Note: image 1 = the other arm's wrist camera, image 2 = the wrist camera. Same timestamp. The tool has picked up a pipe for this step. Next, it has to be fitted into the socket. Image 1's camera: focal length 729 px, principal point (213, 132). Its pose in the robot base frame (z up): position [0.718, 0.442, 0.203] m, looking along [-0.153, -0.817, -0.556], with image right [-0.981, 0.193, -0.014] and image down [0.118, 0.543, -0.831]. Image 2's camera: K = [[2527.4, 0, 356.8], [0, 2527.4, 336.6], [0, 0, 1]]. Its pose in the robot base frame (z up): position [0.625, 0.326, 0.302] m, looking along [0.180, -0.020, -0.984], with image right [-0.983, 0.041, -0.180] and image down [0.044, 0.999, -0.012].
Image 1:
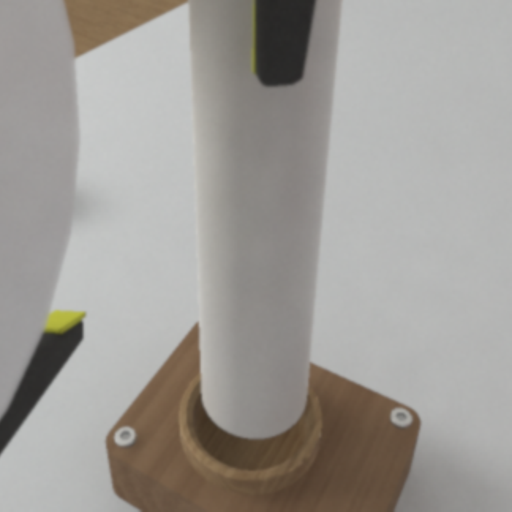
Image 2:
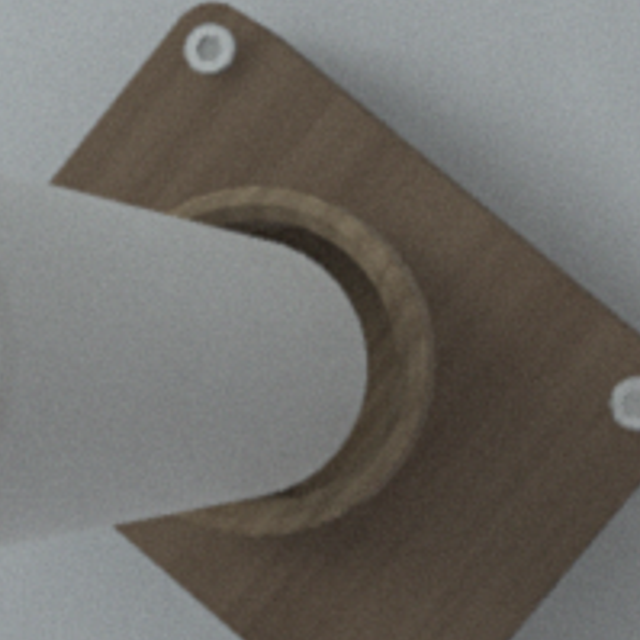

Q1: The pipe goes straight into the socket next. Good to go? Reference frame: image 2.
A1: Yes. It's lined up and straight, so push it straight in.
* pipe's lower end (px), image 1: (254, 391)
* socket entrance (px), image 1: (250, 412)
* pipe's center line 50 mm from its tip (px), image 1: (257, 251)
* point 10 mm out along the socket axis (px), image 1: (250, 389)
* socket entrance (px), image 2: (253, 361)
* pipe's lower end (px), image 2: (239, 367)
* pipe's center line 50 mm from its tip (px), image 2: (112, 363)
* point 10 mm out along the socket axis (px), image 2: (232, 361)
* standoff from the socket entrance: 9.8 mm
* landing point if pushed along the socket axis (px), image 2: (259, 367)
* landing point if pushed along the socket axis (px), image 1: (253, 414)
